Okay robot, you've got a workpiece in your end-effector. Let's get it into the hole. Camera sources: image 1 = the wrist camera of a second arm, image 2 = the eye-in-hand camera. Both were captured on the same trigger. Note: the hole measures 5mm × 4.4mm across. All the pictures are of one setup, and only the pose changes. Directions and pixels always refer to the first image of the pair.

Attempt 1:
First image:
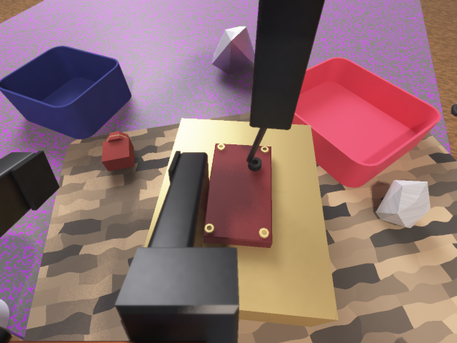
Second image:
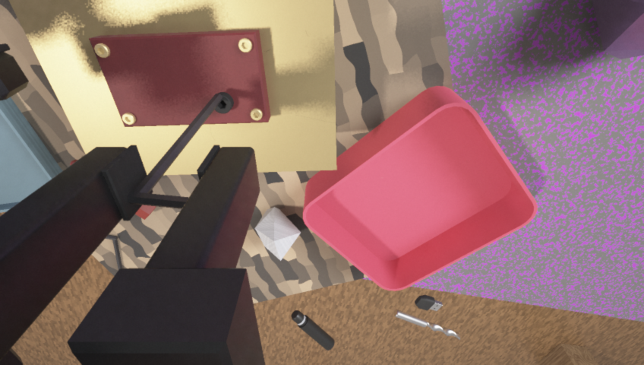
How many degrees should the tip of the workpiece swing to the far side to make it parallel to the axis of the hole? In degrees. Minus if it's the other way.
-8
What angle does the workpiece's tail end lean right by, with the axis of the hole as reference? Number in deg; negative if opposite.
10

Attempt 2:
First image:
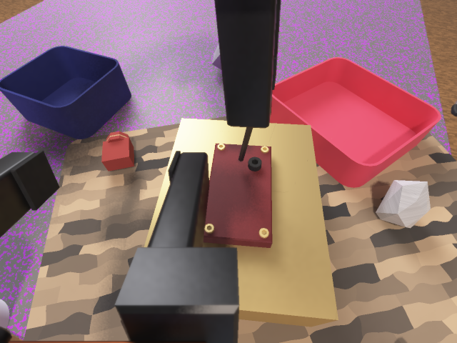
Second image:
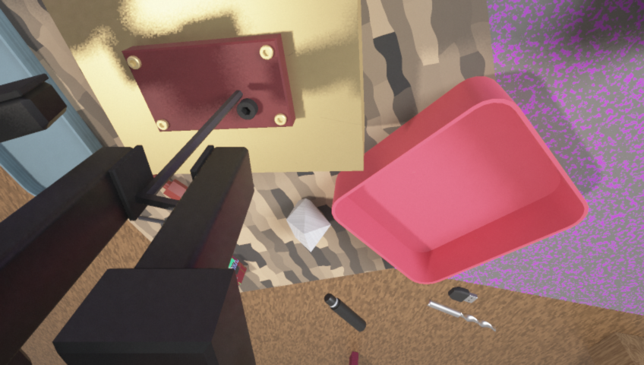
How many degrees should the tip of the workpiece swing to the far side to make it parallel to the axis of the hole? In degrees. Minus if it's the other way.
-10
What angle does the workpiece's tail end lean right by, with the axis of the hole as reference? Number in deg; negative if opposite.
7

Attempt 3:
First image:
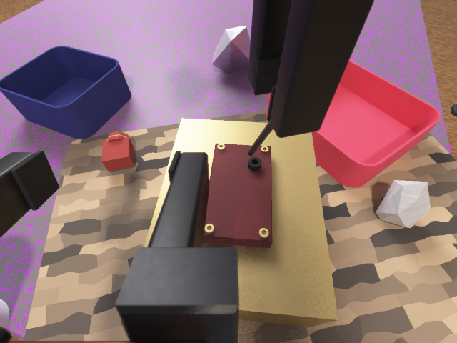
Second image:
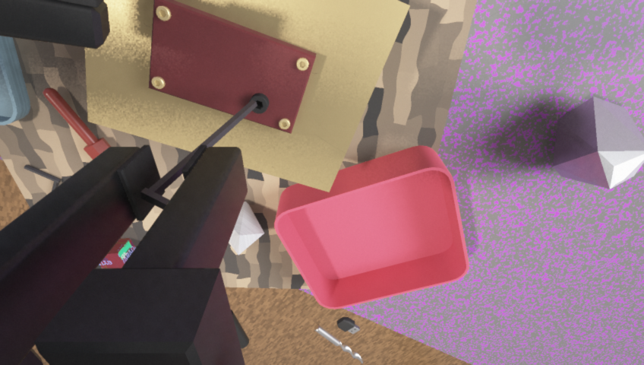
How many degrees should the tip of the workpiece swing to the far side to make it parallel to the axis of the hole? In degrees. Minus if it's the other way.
-15
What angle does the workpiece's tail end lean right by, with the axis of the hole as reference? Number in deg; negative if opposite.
15
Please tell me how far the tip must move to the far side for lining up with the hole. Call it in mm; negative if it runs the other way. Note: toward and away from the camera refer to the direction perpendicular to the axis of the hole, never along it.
1.5
